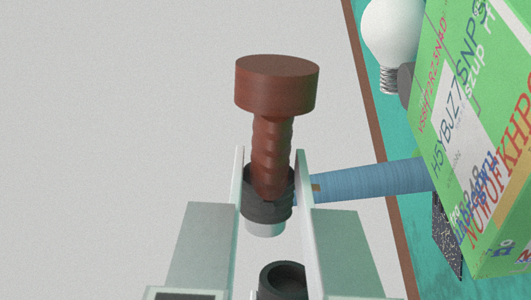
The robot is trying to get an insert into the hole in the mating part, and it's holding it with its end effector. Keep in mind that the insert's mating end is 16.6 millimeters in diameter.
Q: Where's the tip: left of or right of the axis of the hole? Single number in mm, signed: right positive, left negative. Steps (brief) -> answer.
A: Tip at [264, 225], hole at [287, 278]
Gap along the axis ≈ 26.6 mm
Pushed straight in, it lands at [260, 278]
Its miss has a component of 27.0 px left
Scale that way ≈ 2.41 px/mm
Offset = 27.0 / 2.41 = 11.2 mm
Answer: -11.2
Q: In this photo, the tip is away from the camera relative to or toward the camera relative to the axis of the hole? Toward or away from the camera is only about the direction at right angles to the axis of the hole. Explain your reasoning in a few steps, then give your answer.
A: Tip at [264, 225], hole at [287, 278]
Gap along the axis ≈ 26.6 mm
Pushed straight in, it lands at [260, 278]
Its miss has a component of 3.4 px toward the camera
Scale that way ≈ 1.65 px/mm
Offset = 3.4 / 1.65 = 2.1 mm
Answer: toward
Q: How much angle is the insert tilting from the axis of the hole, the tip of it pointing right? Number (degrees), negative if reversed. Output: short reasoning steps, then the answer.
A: Tip at [264, 225]
50 mm back along its center line: [274, 104]
If it were straight, that would be at [274, 104]
The difference has a component of 0.0 px right
At about 2.93 px/mm, that's 0.0 / 2.93 = 0.0 mm
Its rear end leans asin(0.0 / 50) = 0° that way
Answer: 0
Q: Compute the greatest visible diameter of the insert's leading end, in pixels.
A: 40 px
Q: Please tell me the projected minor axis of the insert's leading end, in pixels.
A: 23 px
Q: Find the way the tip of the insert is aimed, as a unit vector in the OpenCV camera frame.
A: [-0.06, 0.90, 0.43]
